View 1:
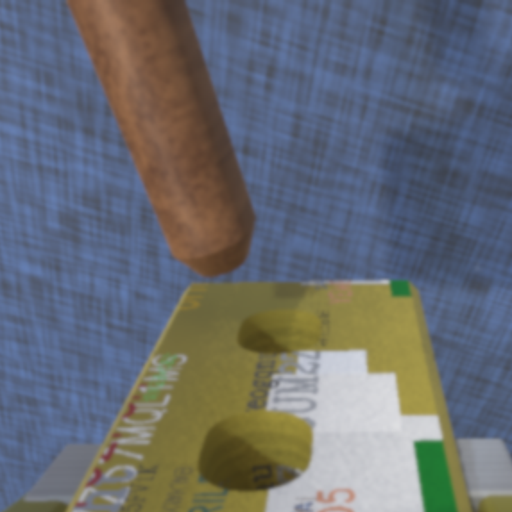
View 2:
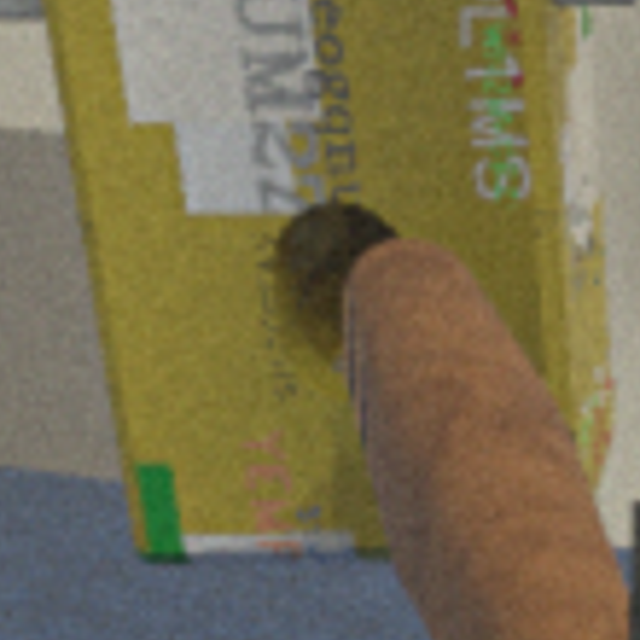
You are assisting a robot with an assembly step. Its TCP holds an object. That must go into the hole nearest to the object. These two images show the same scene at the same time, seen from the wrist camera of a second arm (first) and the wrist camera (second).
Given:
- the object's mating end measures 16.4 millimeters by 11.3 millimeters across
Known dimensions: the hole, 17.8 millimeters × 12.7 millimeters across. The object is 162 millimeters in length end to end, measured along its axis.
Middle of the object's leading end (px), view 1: (225, 262)
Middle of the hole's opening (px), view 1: (280, 330)
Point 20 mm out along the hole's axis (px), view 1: (268, 188)
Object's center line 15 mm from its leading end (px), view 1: (183, 150)
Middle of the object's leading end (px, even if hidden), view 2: (408, 330)
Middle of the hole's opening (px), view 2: (346, 303)
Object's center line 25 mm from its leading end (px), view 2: (433, 387)
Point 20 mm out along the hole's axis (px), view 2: (301, 356)
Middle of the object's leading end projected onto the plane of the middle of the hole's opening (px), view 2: (426, 305)
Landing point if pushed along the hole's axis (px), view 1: (233, 330)
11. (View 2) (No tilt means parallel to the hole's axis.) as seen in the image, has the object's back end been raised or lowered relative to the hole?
it's been raised.
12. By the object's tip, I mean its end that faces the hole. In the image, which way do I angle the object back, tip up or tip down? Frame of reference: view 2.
Tip up
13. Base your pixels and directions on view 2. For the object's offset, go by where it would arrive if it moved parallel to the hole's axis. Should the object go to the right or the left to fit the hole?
It should go to the left.
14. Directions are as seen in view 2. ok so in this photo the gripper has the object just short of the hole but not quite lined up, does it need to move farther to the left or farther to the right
farther to the left
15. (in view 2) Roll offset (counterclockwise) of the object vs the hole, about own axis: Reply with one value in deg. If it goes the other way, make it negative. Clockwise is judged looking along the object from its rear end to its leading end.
-5
